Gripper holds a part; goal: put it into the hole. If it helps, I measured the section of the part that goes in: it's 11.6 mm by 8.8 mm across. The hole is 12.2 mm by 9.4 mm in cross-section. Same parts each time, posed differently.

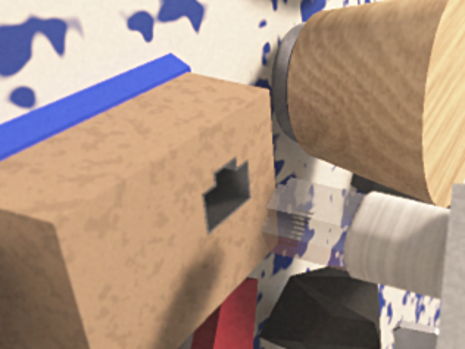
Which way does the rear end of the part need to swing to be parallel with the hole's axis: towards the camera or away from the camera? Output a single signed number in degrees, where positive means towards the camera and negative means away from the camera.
0
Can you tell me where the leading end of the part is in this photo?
[279, 214]

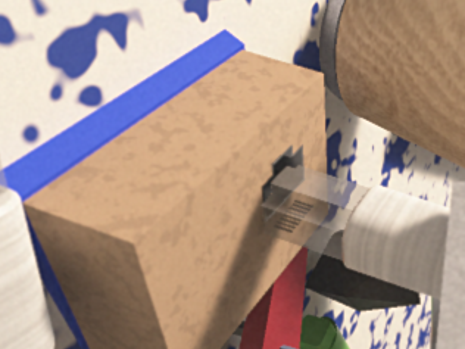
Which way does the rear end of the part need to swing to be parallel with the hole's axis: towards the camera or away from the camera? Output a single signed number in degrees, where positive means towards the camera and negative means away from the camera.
0
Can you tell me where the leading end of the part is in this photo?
[280, 198]

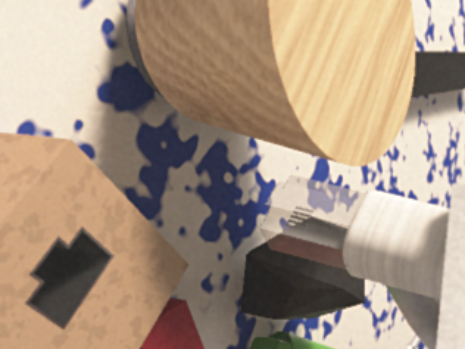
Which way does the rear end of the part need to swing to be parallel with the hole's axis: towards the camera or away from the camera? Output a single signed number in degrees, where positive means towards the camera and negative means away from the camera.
6
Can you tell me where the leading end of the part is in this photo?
[279, 211]
